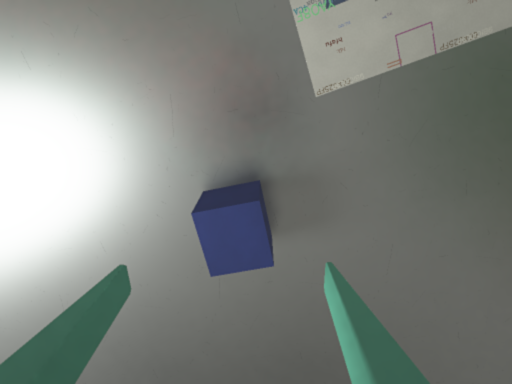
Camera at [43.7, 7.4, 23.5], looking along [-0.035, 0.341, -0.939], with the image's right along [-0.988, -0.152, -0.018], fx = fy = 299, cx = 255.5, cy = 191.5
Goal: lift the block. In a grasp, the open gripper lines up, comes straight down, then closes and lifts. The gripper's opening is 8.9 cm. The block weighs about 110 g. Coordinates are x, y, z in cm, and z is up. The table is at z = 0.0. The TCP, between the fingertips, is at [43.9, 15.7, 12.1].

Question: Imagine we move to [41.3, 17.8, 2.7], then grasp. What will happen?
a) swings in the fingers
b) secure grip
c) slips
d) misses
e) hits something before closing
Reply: e

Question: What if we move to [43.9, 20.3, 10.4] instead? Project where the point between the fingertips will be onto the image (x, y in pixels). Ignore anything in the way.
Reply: [220, 325]

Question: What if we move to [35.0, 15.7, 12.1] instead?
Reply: [417, 303]

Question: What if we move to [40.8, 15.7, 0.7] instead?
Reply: [280, 197]

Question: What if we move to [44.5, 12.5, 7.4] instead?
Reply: [232, 177]

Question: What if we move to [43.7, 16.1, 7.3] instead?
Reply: [237, 233]

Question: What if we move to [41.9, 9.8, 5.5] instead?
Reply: [283, 131]

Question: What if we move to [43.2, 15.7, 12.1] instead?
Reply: [242, 278]
